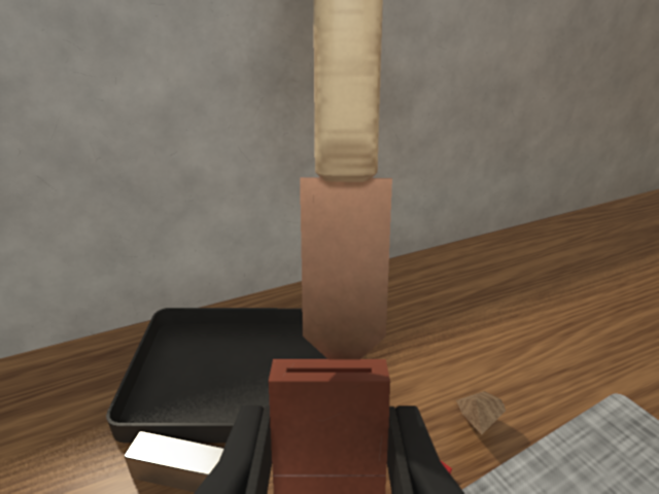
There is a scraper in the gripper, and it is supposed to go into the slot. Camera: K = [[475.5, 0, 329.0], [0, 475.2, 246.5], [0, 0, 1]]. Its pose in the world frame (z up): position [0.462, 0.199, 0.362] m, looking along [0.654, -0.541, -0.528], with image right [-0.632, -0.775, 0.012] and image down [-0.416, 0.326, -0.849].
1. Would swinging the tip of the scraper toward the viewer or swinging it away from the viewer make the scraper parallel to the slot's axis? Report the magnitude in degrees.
0°
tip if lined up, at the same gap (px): (329, 359)
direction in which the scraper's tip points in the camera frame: [0.00, 0.95, 0.31]
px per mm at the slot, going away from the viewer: 1.8
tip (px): (344, 359)
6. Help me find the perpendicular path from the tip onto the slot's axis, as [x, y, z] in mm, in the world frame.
[2.6, 3.6, 0.0]
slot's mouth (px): (329, 370)
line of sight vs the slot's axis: 58°
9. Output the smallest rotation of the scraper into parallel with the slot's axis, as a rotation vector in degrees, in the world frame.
[0, 0, 0]
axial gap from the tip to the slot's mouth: 4 mm
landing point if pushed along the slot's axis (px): (343, 369)
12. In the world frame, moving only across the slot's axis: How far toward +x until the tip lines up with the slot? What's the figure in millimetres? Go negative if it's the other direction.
3
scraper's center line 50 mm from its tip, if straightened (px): (345, 197)
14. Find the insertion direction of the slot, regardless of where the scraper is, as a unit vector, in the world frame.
[-0.19, 0.14, -0.97]
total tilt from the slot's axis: 0°
